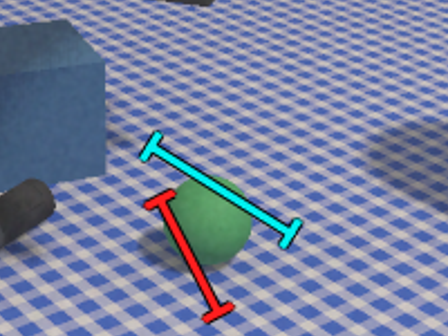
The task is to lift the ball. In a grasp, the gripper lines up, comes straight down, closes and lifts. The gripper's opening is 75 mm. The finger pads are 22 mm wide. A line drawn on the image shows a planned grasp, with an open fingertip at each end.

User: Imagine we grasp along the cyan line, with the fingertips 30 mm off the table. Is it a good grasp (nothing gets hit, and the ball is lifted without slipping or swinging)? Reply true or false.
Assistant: false
